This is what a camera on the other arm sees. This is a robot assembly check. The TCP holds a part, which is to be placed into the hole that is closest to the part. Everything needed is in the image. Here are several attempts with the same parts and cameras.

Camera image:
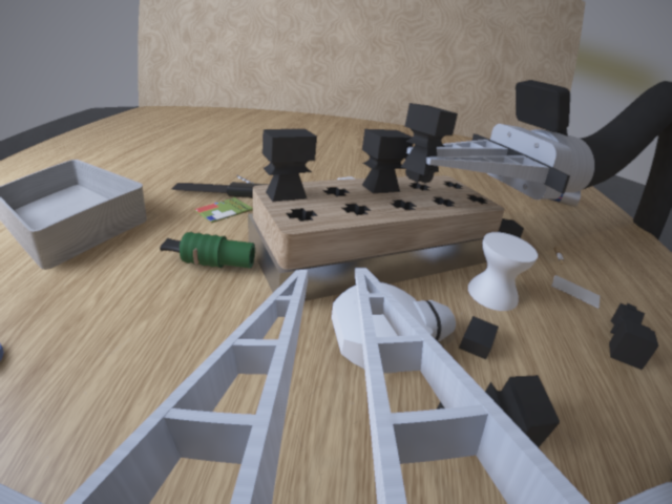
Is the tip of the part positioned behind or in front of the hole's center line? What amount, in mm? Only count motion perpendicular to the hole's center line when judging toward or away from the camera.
7.2 mm behind
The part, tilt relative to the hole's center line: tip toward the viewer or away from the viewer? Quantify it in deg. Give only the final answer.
3 degrees toward
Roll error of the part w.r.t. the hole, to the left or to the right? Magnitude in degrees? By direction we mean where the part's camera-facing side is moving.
24 degrees right
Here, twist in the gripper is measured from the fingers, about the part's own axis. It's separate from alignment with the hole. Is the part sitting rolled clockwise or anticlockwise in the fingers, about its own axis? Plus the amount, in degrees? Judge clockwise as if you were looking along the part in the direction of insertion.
24 degrees anticlockwise
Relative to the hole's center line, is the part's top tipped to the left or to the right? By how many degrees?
3 degrees right

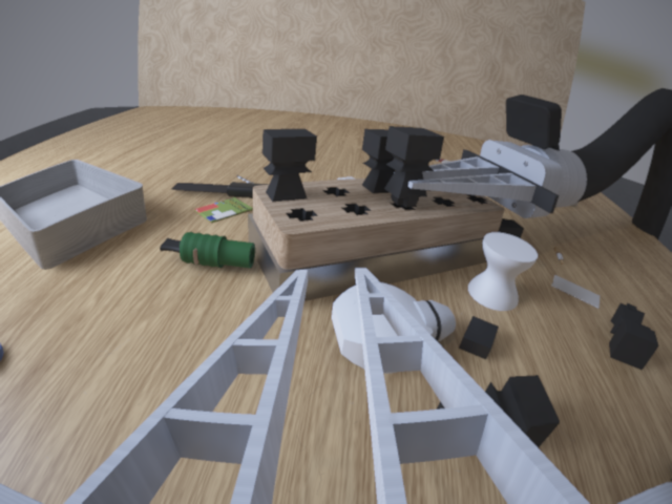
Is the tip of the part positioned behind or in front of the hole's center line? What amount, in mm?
0.0 mm
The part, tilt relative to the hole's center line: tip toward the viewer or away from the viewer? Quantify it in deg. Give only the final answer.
0 degrees
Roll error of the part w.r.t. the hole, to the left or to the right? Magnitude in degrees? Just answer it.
0 degrees
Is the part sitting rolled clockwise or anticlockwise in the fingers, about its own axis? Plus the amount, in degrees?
0 degrees
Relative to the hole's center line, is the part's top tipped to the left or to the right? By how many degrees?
0 degrees

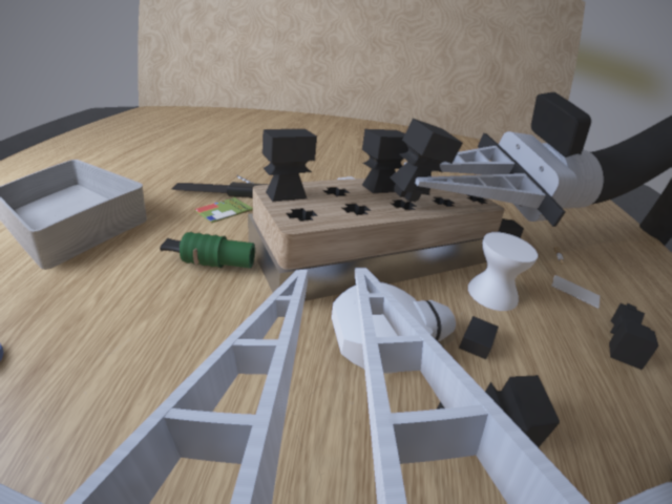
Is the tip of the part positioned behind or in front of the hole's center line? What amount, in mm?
0.1 mm behind
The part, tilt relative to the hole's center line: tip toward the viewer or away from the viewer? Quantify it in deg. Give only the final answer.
0 degrees
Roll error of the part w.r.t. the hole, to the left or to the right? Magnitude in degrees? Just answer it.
1 degree right
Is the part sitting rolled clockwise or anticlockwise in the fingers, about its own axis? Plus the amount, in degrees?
3 degrees anticlockwise
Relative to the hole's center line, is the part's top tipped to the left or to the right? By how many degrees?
15 degrees right

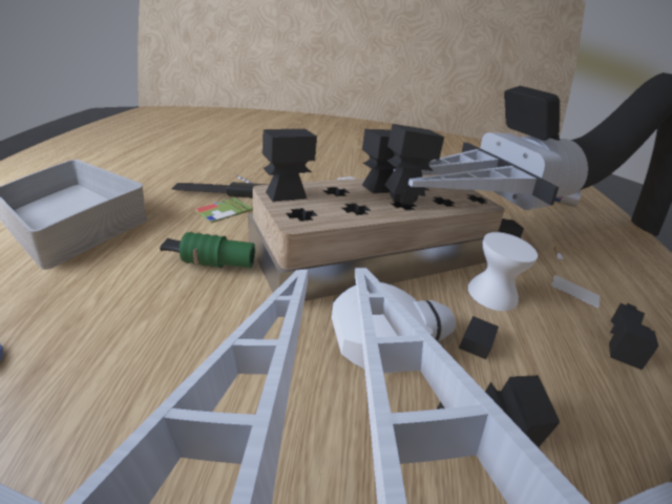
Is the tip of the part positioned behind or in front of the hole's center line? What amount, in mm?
3.7 mm behind
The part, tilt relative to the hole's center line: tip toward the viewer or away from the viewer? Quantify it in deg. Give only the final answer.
2 degrees toward
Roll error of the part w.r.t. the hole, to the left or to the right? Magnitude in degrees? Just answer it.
12 degrees left
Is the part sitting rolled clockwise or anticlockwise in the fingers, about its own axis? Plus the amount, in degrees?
12 degrees clockwise
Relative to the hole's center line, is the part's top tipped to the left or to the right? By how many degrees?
2 degrees right

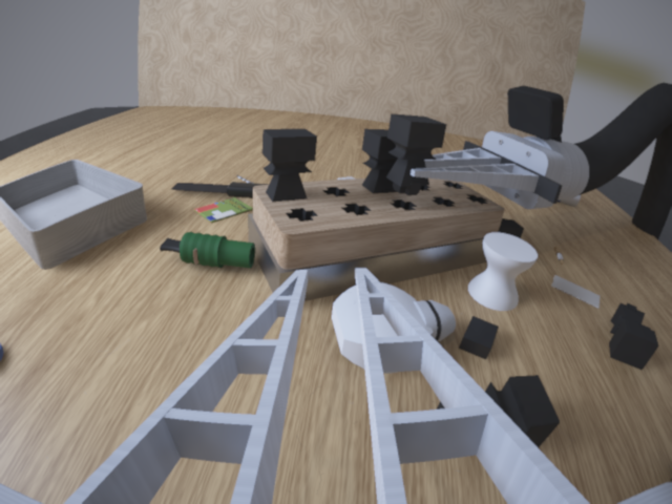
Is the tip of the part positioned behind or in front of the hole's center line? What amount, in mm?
0.0 mm
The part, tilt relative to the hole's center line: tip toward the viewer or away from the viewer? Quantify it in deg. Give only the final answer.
0 degrees
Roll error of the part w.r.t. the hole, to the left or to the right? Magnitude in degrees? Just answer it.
0 degrees
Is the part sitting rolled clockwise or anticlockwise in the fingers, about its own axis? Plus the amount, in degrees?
0 degrees
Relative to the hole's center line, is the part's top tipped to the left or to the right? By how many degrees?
0 degrees

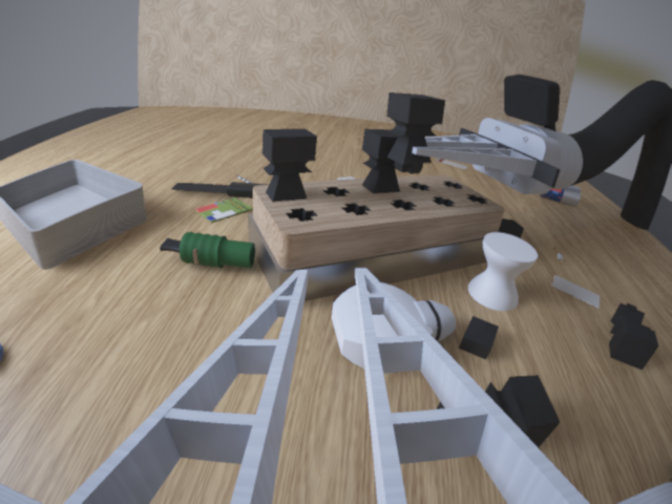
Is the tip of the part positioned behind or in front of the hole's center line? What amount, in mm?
1.7 mm behind
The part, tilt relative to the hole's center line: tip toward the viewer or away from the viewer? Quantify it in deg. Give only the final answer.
0 degrees
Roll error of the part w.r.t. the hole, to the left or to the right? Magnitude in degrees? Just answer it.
2 degrees right
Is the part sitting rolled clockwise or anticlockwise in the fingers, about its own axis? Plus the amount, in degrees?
0 degrees
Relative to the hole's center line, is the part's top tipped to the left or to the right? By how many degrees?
2 degrees left

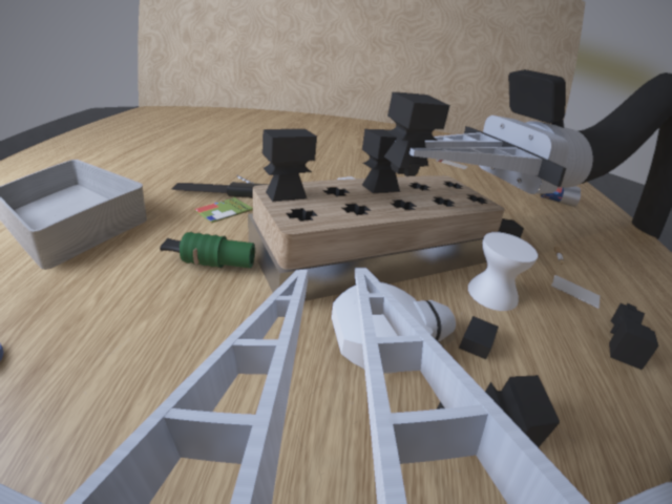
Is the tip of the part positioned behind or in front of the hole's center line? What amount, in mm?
3.2 mm in front
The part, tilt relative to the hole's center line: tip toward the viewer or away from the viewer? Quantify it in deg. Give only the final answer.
6 degrees away
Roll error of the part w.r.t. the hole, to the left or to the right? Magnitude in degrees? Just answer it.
2 degrees right
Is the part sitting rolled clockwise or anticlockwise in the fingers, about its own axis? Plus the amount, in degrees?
2 degrees anticlockwise
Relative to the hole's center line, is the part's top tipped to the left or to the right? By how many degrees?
3 degrees right

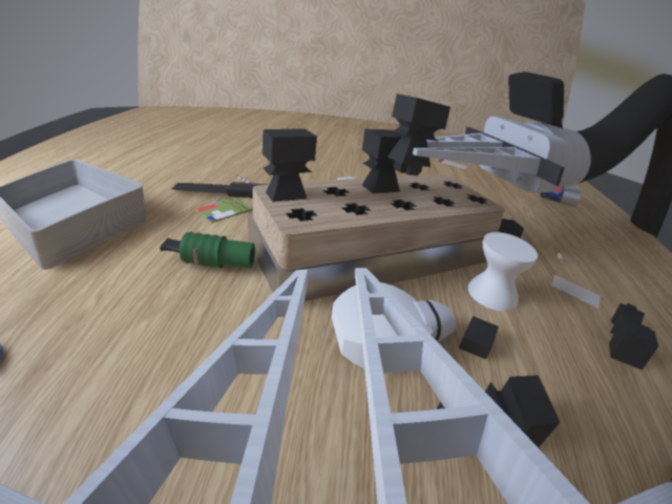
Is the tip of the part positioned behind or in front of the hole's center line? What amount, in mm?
2.9 mm behind
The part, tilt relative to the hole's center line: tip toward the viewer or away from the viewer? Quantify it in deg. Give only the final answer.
6 degrees toward
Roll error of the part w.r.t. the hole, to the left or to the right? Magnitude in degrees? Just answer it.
1 degree left
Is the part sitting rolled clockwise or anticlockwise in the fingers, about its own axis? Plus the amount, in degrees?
1 degree clockwise
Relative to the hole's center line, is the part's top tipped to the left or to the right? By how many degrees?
3 degrees right
